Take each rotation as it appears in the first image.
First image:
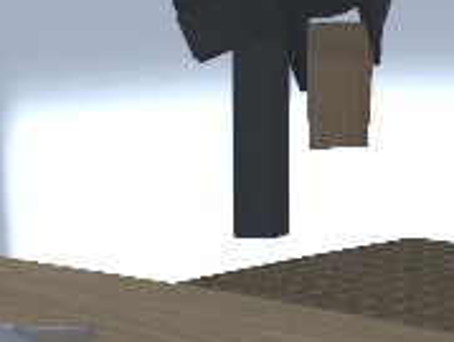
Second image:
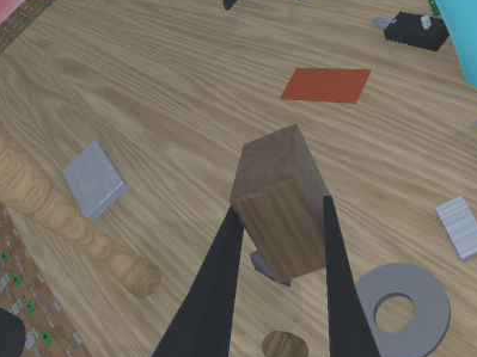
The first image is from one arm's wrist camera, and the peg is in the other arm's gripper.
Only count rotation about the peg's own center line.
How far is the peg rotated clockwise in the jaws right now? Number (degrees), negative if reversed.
21
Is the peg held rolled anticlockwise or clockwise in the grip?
clockwise
